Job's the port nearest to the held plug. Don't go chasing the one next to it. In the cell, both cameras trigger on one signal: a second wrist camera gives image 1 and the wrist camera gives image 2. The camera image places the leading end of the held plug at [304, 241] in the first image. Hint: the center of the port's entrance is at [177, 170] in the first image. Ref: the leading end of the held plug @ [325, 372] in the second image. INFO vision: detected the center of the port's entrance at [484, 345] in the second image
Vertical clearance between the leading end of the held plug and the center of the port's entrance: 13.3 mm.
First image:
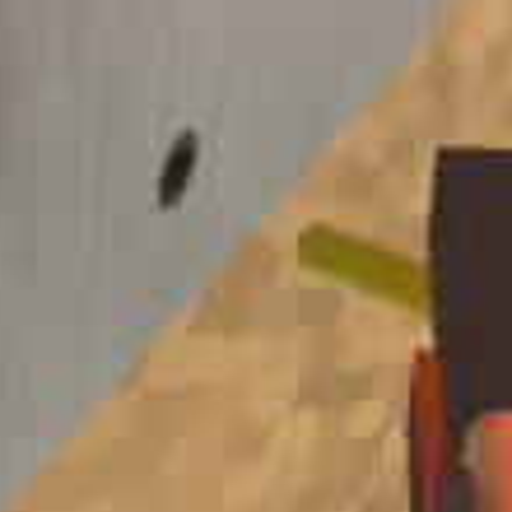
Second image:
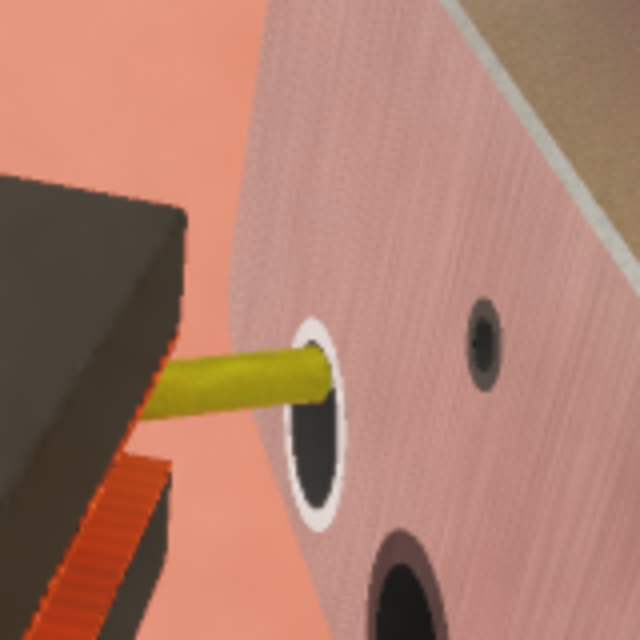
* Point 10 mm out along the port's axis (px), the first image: [285, 208]
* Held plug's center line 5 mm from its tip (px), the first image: [359, 263]
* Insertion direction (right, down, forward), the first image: [-0.90, -0.31, 0.30]
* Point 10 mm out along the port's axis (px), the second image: [357, 346]
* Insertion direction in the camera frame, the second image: [0.91, -0.03, 0.42]
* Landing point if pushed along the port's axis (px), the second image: [498, 369]
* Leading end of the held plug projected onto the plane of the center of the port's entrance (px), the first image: [158, 189]
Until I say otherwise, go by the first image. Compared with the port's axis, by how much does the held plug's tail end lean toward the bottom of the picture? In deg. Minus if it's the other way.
1.8
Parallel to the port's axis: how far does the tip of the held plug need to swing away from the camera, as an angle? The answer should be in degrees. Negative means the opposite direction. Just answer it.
-5.7
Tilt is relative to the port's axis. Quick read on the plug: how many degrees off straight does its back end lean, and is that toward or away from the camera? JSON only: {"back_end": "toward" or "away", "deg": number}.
{"back_end": "toward", "deg": 5.7}
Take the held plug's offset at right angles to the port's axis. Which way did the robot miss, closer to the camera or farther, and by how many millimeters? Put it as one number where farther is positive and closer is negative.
-2.6 mm
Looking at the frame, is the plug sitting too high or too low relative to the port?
Too low
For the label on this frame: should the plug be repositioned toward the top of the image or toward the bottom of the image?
Top
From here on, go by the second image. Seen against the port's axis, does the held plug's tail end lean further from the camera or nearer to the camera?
Nearer
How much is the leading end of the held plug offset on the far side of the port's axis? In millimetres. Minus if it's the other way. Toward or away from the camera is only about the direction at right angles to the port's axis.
-2.8
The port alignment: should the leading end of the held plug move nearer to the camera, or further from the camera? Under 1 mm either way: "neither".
Further
